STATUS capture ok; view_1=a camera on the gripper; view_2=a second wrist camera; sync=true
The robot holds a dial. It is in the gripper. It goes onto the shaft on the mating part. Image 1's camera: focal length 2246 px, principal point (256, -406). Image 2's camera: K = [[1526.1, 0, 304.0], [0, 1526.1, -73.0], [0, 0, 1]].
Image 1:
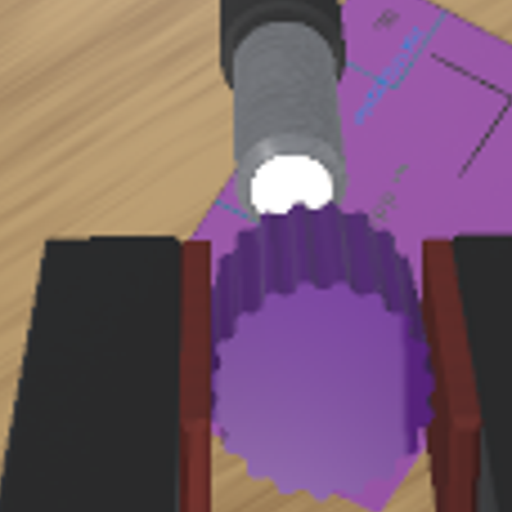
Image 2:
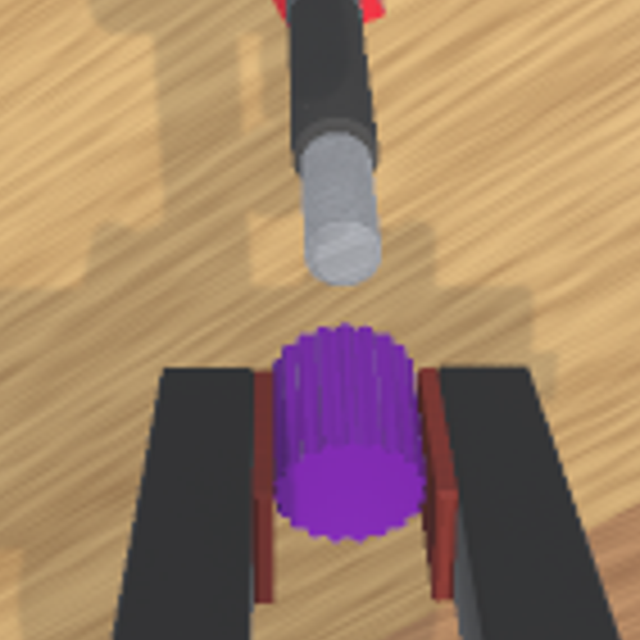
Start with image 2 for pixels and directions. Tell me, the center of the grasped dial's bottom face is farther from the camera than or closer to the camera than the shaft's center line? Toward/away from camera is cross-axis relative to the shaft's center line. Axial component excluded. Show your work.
Image 2: leading end at (342, 373), shaft at (343, 260)
Image 1: leading end at (313, 300), shaft at (291, 190)
Let g be the gap along the axis, d the offset away from image 2's camera, and s the offset to the right in image 2
s ≈ -1.0 mm
In image 2 it looks 11.3 mm out along the axis: 0.57 g + 0.82 d = 11.3
In image 1 it looks 7.6 mm out along the axis: 0.5 g - 0.86 d + 0.01 s = 7.6
Solving: g = 17.7 mm, d = 1.5 mm
So: Farther
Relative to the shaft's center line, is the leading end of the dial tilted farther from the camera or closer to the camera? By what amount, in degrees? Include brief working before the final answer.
If it were straight, the dial would be seen about 39° from end-on
It's seen about 49° from end-on
Its rear end leans 49 - 39 = 10° farther from the camera, so its leading end points closer to the camera
So: Closer, 10°
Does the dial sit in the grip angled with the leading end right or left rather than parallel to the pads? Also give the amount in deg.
0°
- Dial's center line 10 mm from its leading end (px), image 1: (319, 360)
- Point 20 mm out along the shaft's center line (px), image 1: (301, 338)
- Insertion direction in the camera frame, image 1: [-0.02, -0.26, 0.97]
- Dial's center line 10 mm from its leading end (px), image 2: (347, 453)
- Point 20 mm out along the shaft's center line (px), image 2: (352, 375)
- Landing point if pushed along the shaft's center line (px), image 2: (335, 272)
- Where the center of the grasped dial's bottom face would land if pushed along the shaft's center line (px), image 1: (303, 173)
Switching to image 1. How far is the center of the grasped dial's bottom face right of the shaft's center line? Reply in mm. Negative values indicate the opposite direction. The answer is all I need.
1.0
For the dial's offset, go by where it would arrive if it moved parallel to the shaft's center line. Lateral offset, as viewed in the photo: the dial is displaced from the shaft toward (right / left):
Right
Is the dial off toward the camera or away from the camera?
toward the camera
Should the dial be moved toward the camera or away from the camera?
away from the camera
